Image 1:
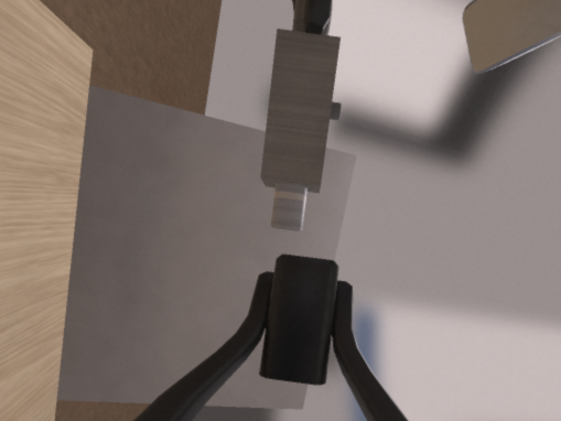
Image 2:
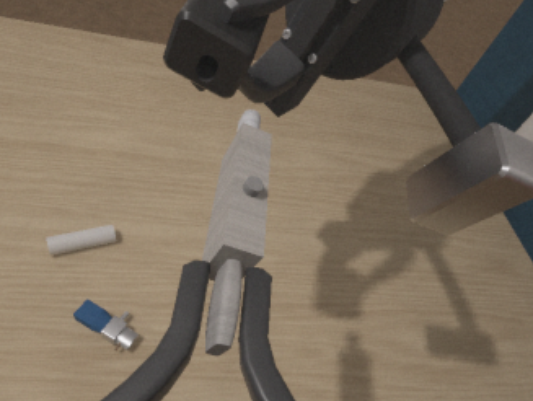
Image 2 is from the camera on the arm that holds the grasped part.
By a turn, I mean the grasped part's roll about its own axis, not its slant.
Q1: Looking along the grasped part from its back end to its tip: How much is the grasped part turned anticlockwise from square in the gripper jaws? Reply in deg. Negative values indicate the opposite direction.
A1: -20
